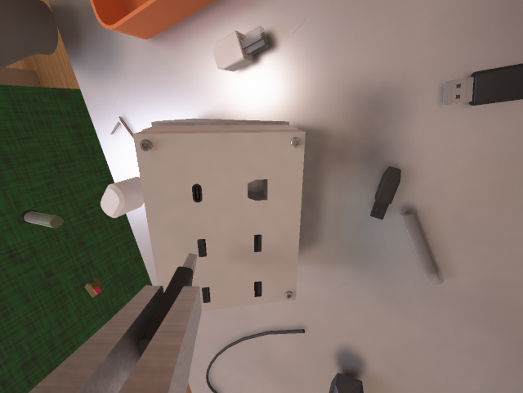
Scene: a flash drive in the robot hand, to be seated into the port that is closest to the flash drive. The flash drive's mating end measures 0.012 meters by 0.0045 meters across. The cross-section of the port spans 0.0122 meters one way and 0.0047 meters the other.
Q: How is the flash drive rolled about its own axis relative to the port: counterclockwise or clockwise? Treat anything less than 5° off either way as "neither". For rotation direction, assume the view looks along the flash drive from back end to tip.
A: clockwise
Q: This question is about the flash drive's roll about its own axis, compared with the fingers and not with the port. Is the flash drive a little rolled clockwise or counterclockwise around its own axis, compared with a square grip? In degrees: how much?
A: clockwise, 13°
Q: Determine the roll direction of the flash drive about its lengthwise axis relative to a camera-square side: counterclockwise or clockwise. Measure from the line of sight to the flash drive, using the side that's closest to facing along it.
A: counterclockwise
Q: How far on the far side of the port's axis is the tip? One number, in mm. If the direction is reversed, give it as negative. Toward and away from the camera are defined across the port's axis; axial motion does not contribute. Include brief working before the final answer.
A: Tip at [192, 261], port at [202, 248]
Gap along the axis ≈ 12.7 mm
Pushed straight in, it lands at [194, 248]
Its miss has a component of 1.5 px to the far side
Scale that way ≈ 1.48 px/mm
Offset = 1.5 / 1.48 = 1.0 mm
So: 1.0
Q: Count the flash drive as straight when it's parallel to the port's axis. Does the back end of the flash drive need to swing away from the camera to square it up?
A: No
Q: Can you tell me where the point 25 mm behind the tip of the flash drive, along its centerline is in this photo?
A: [174, 300]
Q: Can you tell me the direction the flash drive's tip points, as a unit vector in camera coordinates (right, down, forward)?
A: [0.05, -0.42, 0.91]
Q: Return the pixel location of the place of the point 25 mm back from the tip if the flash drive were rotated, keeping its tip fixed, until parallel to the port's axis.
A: [186, 295]
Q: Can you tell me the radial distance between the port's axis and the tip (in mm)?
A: 4.3 mm
